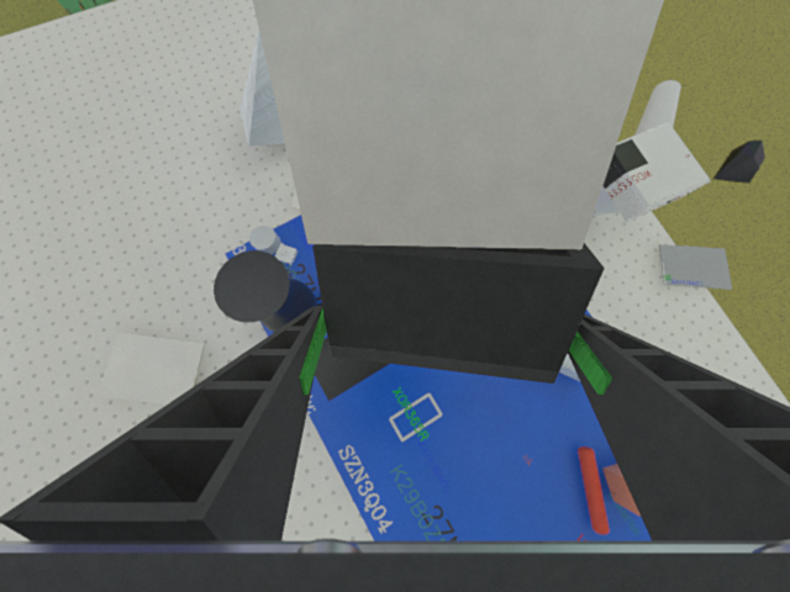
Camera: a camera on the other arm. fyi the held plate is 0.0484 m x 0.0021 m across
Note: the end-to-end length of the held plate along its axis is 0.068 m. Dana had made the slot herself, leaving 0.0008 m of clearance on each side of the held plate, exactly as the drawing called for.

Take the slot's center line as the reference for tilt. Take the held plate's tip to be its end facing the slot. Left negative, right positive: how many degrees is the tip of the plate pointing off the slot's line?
2.5°
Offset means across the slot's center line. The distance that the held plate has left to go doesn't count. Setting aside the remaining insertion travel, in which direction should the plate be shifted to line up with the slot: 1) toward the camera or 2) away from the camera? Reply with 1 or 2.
2
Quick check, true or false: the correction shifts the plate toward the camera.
False
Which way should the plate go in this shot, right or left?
It should go right.
